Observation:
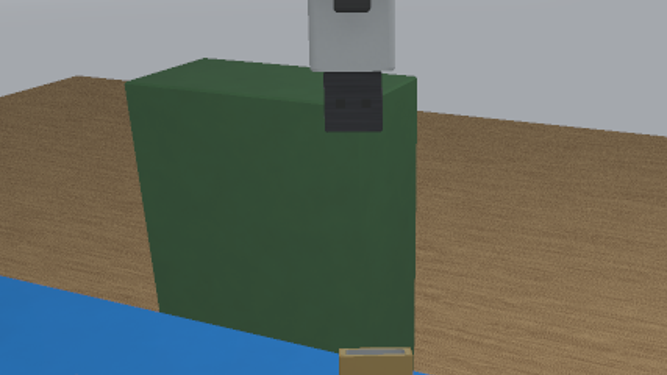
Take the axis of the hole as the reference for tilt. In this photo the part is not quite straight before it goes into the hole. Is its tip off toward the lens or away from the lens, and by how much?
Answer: Away from the lens, 6°

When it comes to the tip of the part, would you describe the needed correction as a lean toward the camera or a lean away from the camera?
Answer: Toward

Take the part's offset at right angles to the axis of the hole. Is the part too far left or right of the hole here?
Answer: left

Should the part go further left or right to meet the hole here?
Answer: right

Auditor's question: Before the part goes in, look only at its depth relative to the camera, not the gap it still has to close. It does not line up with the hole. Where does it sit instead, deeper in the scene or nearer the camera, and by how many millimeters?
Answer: Deeper in the scene, 5 mm

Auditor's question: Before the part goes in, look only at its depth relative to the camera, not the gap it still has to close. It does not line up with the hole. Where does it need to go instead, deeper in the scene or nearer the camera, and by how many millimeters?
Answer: Nearer the camera, 5 mm

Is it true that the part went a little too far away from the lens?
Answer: Yes
